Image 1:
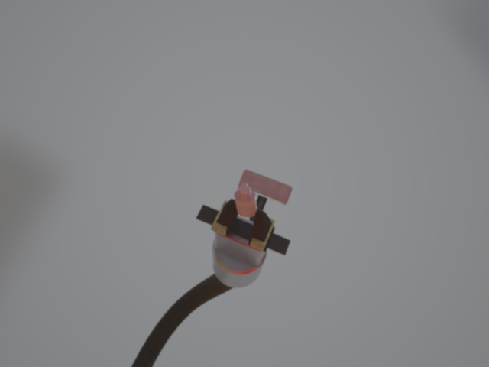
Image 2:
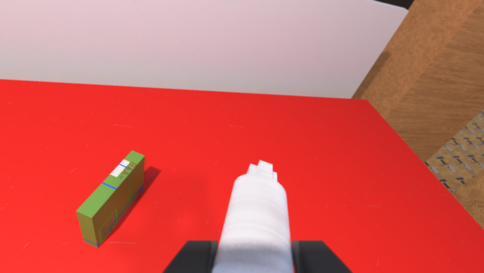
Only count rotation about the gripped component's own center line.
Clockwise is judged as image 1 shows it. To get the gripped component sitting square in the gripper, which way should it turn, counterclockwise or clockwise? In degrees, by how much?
clockwise, 19°
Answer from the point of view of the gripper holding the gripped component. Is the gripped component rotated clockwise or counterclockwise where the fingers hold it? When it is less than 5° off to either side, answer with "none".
clockwise
